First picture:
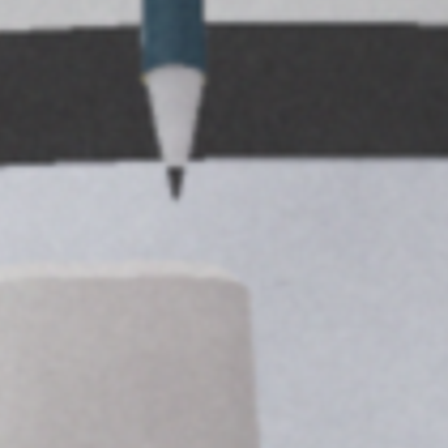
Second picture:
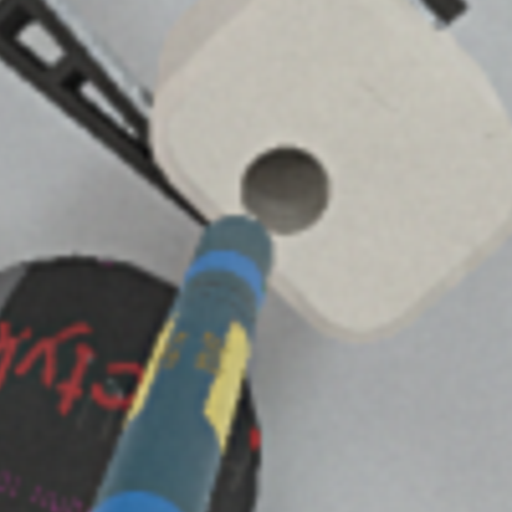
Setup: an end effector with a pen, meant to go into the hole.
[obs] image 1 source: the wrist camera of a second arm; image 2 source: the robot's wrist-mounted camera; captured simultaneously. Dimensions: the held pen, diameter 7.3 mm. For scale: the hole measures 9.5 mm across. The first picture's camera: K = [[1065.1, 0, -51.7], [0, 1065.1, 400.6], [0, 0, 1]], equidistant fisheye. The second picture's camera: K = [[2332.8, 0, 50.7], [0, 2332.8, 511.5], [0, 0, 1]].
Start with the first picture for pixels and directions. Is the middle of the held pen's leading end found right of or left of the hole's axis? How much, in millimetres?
3.3 mm right
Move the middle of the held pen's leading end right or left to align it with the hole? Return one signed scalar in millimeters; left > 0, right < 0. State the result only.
3.3
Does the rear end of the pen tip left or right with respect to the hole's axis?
Right
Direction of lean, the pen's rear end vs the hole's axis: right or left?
Right
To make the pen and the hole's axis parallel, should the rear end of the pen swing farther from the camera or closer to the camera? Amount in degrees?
3° farther
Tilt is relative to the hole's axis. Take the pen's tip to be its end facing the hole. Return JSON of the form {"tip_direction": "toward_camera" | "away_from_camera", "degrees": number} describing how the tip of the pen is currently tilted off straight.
{"tip_direction": "away_from_camera", "degrees": 3}
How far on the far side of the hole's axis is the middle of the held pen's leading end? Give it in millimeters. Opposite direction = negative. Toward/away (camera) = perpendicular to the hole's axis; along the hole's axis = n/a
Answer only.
-2.1
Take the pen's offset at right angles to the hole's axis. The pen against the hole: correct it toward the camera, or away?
away
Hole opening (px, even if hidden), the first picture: (152, 299)
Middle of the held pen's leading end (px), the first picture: (175, 200)
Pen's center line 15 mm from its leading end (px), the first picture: (174, 74)
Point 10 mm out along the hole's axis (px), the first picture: (146, 212)
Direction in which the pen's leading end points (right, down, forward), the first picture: [-0.05, 0.99, -0.10]
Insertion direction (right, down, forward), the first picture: [0.02, 0.99, -0.16]
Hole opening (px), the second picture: (285, 190)
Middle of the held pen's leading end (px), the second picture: (248, 215)
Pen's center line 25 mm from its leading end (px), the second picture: (226, 281)
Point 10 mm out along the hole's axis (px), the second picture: (287, 214)
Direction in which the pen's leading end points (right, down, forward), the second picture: [0.16, -0.36, 0.92]
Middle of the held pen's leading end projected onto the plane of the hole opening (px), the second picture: (247, 191)
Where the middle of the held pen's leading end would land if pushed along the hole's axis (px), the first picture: (182, 292)
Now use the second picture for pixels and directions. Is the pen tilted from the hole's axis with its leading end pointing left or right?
Right
